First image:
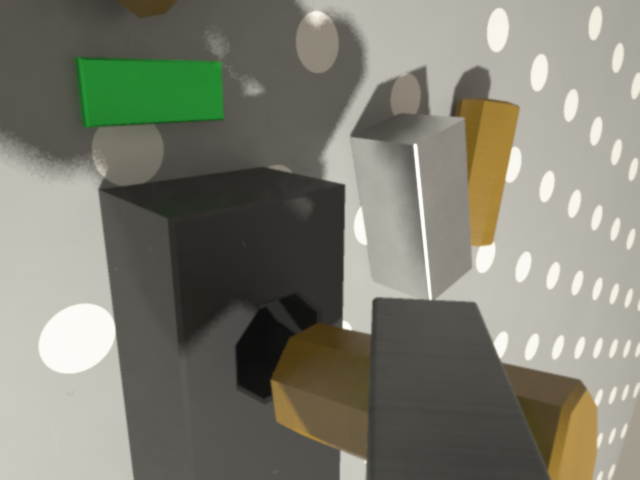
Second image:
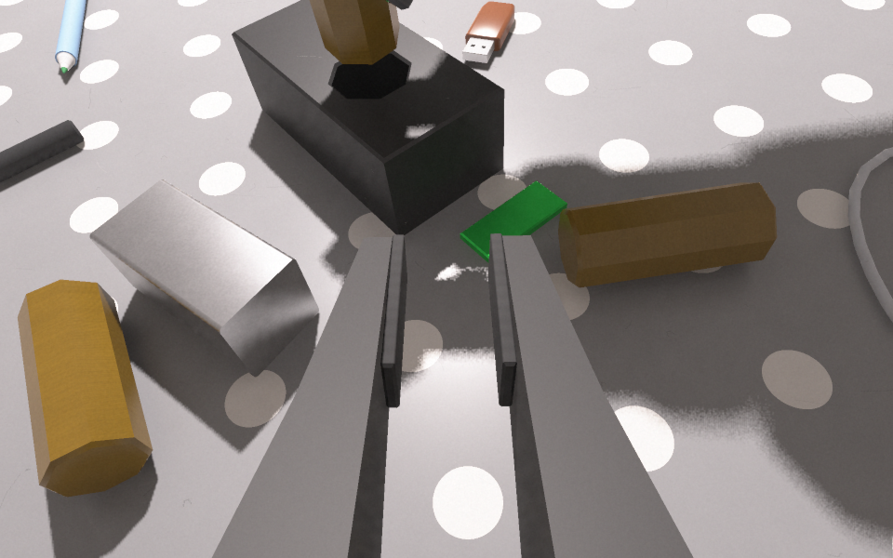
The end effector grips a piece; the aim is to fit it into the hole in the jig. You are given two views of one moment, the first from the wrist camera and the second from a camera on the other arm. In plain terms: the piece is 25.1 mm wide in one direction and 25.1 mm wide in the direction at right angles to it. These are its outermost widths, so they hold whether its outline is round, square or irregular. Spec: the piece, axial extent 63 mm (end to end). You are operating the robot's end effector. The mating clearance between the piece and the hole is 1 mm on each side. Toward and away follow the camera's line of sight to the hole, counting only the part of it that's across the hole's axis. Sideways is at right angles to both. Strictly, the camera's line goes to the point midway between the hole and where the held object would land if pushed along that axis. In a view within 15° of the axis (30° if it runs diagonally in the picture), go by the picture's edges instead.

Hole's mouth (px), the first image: [281, 347]
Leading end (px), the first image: [306, 376]
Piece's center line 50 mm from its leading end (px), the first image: [504, 438]
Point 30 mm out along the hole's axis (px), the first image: [366, 397]
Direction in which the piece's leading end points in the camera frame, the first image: [-0.76, -0.05, 0.65]
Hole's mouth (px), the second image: [370, 73]
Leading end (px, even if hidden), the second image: [363, 39]
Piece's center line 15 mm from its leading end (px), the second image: [354, 3]
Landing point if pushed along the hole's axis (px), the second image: [369, 68]
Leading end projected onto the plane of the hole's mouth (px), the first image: [277, 358]

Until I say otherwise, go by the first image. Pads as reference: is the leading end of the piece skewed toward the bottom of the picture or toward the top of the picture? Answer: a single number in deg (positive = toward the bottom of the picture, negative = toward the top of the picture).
9

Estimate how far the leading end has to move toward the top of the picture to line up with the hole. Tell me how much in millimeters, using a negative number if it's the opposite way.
3

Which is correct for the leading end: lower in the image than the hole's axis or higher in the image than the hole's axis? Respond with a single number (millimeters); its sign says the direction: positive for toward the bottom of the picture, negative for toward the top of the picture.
3

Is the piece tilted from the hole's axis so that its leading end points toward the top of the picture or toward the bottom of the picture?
Down

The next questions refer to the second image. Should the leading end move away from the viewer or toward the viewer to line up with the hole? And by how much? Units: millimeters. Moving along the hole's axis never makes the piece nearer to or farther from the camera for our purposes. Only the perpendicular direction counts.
Toward, 3 mm

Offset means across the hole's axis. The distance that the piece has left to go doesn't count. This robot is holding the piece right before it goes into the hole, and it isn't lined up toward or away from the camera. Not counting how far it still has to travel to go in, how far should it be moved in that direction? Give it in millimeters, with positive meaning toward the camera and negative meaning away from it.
+3 mm
